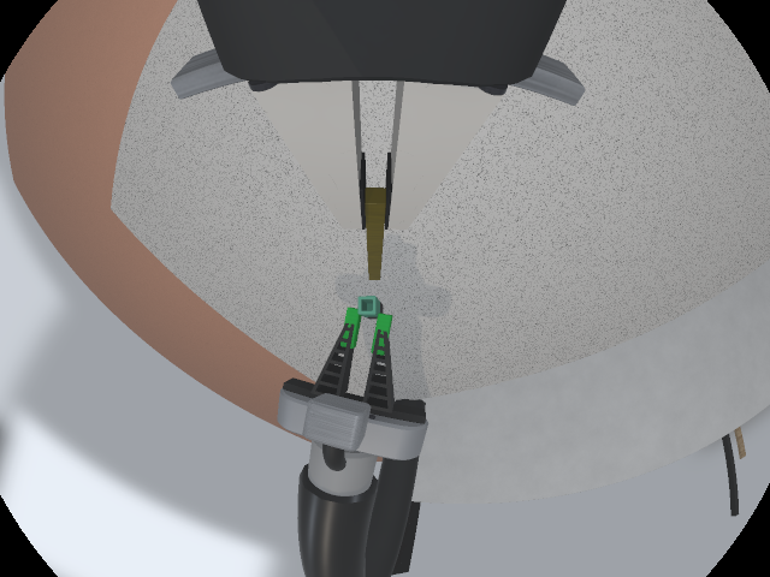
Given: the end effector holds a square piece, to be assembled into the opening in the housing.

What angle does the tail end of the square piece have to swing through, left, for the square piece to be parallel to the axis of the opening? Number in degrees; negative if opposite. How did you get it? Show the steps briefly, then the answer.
Tip at (374, 274)
50 mm back along its center line: (375, 238)
If it were straight, that would be at (358, 248)
The difference has a component of 15.9 px right
At about 2.24 px/mm, that's 15.9 / 2.24 = 7.1 mm
Its tail end leans asin(7.1 / 50) = 8° that way, so its tip points left
Answer: 8
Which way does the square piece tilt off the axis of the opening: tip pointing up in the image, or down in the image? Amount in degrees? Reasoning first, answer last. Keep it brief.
Tip at (374, 274)
50 mm back along its center line: (375, 238)
If it were straight, that would be at (358, 248)
The difference has a component of 9.5 px up in the image
At about 2.12 px/mm, that's 9.5 / 2.12 = 4.5 mm
Its tail end leans asin(4.5 / 50) = 5° that way, so its tip points down in the image
Answer: Down, 5°
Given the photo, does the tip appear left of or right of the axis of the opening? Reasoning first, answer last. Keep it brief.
Tip at (374, 274), opening at (366, 304)
Gap along the axis ≈ 15.8 mm
Pushed straight in, it lands at (377, 280)
Its miss has a component of 10.9 px right
Scale that way ≈ 1.48 px/mm
Offset = 10.9 / 1.48 = 7.4 mm
Answer: Right
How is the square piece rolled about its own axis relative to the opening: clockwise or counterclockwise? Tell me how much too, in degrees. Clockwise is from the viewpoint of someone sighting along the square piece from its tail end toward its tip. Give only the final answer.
0°
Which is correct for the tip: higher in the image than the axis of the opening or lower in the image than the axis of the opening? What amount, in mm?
Higher, 16.5 mm
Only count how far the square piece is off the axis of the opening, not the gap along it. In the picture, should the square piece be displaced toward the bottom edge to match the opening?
Yes
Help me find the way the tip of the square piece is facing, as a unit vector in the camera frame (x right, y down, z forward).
[-0.03, 0.28, 0.96]
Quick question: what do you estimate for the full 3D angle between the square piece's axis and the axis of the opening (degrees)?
10°
